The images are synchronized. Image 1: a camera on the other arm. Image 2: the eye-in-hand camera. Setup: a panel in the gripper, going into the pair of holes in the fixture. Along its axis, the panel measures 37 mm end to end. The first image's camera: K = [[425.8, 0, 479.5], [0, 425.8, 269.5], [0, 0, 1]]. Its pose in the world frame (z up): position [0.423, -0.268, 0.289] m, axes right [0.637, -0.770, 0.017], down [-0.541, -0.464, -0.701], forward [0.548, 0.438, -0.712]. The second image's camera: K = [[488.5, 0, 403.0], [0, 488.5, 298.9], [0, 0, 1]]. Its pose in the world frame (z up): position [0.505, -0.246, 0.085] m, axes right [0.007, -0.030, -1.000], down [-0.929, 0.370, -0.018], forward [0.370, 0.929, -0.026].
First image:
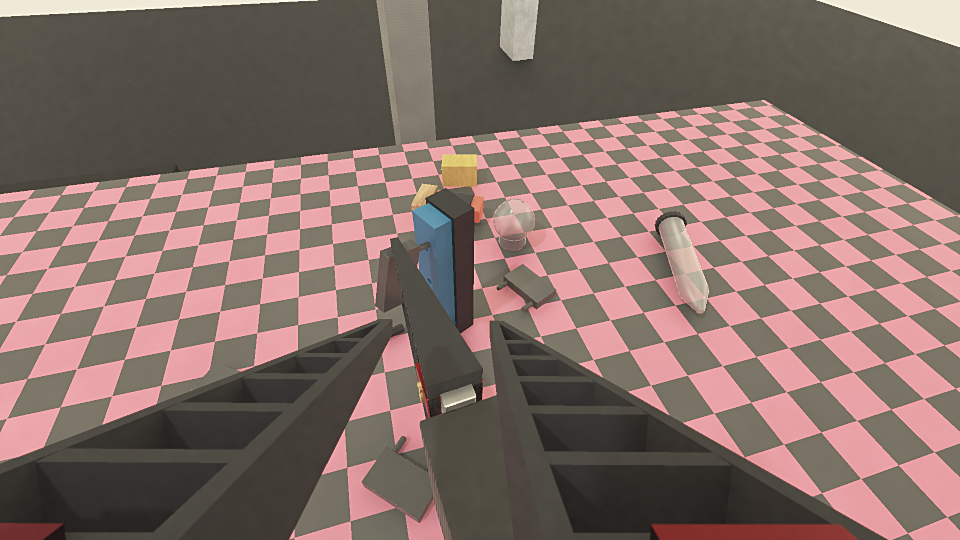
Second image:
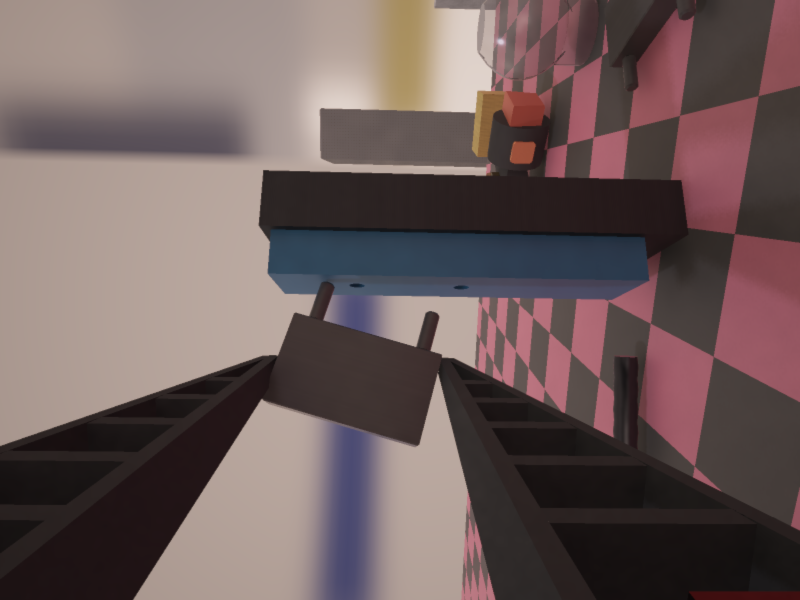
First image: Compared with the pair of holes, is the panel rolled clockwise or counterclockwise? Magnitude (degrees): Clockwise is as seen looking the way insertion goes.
Clockwise, 0.4 degrees

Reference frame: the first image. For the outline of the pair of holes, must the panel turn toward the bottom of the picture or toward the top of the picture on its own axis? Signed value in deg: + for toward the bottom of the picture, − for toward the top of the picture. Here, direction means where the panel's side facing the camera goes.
-0.4

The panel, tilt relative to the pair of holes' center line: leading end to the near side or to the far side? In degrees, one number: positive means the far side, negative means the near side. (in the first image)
15.9

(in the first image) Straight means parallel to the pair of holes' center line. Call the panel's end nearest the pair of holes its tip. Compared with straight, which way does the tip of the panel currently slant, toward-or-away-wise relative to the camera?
Away from the camera

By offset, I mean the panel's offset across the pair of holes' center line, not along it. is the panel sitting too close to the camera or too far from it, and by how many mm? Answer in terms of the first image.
too close to the camera, 10 mm

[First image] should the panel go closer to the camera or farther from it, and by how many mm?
farther from the camera, 10 mm

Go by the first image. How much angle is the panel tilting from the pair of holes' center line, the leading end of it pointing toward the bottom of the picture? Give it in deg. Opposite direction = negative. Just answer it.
4.9

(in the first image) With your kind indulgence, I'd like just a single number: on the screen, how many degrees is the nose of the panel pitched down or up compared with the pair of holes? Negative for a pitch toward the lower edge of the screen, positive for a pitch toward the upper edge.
-4.9°
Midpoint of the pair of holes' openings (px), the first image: (428, 265)
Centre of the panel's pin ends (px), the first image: (425, 264)
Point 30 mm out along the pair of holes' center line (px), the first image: (391, 286)
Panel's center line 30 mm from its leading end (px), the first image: (390, 279)
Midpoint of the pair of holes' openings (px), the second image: (409, 286)
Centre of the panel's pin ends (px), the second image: (380, 298)
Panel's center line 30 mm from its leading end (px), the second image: (348, 398)
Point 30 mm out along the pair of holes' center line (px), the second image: (408, 386)
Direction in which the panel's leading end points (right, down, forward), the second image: [0.27, -0.90, 0.34]
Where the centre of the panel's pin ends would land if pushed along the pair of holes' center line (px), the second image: (380, 281)
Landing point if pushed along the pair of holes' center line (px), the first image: (431, 260)

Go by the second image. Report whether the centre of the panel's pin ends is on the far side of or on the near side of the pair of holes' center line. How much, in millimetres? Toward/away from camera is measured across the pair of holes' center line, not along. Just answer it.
Near side, 5 mm
